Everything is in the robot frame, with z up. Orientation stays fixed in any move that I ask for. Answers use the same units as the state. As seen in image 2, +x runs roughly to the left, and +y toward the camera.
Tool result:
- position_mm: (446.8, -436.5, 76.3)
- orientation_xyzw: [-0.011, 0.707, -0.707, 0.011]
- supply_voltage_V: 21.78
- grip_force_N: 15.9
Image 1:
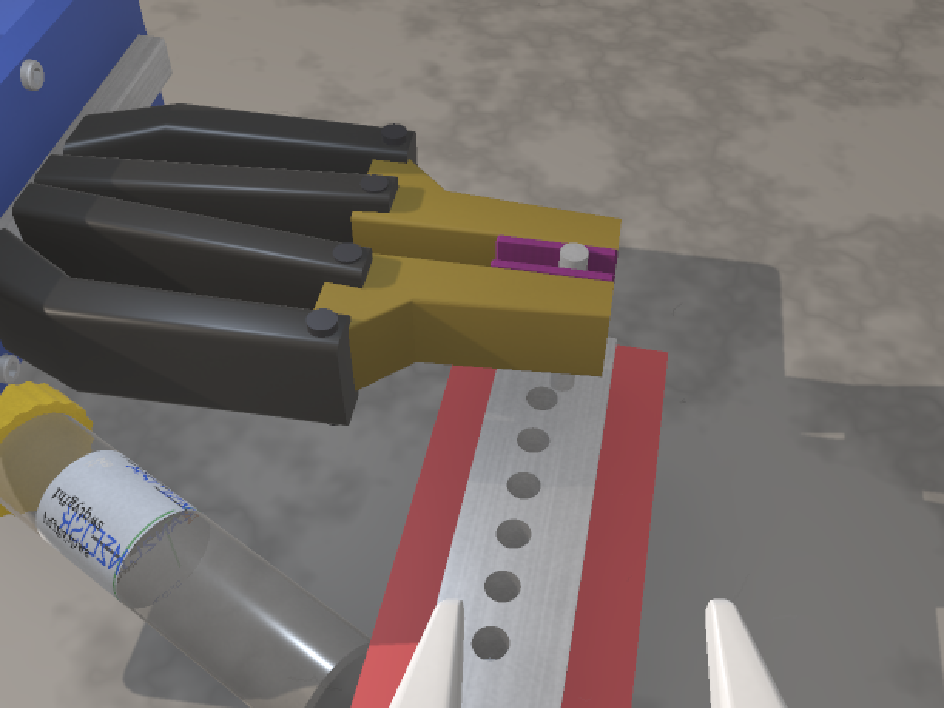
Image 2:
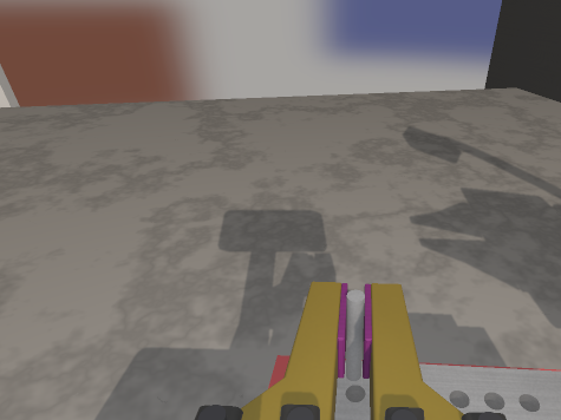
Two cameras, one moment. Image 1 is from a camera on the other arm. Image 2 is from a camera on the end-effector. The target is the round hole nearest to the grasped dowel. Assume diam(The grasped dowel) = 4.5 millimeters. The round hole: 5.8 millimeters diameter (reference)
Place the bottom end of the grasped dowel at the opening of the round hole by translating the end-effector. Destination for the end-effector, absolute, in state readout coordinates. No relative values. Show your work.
Now at (446.8, -436.5, 76.3)
Move by (-0.8, 3.3, -4.3)
x: 446.8 - 0.8 = 446.0
y: -436.5 + 3.3 = -433.2
z: 76.3 - 4.3 = 72.0
Final answer: (446.0, -433.2, 72.0)
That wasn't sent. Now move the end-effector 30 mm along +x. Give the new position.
(476.8, -436.5, 76.3)
